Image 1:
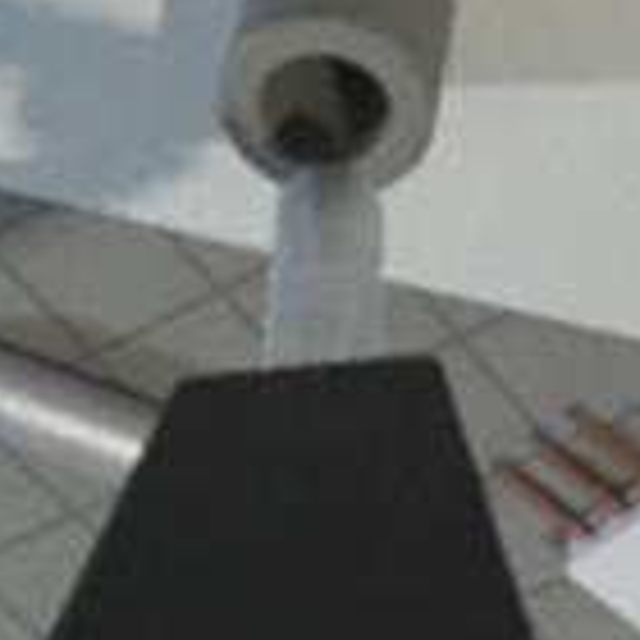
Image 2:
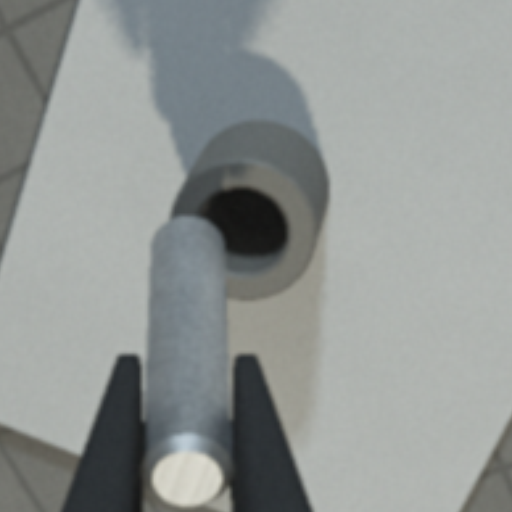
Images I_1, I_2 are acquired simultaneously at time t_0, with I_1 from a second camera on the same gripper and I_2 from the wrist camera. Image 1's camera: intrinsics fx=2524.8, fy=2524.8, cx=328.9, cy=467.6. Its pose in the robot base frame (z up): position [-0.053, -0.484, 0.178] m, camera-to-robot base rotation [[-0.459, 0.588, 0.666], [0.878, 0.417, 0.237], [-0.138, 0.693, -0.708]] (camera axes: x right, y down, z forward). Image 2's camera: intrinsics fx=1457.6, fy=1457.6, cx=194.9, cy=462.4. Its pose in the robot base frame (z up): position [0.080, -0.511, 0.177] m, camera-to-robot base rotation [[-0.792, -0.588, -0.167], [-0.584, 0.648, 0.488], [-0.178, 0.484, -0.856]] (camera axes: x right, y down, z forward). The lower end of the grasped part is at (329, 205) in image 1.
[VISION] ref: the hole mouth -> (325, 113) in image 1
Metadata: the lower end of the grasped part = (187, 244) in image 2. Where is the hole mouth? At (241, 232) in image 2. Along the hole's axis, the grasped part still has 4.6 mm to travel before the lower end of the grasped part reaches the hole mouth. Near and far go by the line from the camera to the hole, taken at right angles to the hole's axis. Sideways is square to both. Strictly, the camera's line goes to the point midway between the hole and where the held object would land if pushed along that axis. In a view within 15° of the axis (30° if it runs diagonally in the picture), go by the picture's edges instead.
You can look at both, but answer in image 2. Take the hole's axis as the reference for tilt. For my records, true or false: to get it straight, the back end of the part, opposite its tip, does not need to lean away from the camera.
True
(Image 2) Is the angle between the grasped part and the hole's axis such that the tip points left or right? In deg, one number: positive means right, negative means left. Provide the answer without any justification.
-13
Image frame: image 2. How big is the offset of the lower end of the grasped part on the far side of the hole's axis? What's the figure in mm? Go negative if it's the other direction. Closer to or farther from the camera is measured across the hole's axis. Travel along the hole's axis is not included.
2.4
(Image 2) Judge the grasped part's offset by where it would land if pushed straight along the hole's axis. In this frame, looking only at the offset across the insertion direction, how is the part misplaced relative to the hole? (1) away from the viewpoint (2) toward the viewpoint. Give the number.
1
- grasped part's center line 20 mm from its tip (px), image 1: (323, 332)
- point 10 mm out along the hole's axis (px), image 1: (306, 192)
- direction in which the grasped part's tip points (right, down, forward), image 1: [0.02, -0.54, 0.84]
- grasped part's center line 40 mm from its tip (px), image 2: (187, 458)
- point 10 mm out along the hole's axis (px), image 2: (228, 264)
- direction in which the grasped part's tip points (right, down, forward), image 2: [0.00, -0.61, 0.79]
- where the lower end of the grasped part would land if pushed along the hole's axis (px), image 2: (194, 230)
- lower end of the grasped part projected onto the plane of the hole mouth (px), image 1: (337, 170)
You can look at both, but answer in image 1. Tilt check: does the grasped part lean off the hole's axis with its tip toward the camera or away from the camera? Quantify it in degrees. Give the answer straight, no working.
away, 13°
